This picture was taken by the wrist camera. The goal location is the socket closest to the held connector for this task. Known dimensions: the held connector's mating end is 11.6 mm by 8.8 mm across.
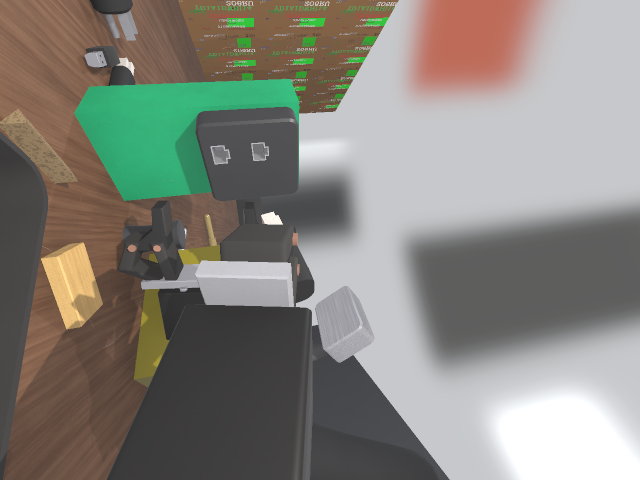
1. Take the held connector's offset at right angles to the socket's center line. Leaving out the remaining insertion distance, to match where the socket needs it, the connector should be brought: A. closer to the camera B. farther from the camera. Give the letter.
B
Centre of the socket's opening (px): (258, 151)
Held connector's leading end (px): (268, 220)
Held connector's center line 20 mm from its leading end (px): (281, 248)
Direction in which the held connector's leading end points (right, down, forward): [-0.41, -0.70, 0.58]
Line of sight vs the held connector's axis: 47°
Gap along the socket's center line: 66.7 mm
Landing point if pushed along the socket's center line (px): (256, 148)
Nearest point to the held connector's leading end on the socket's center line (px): (270, 223)
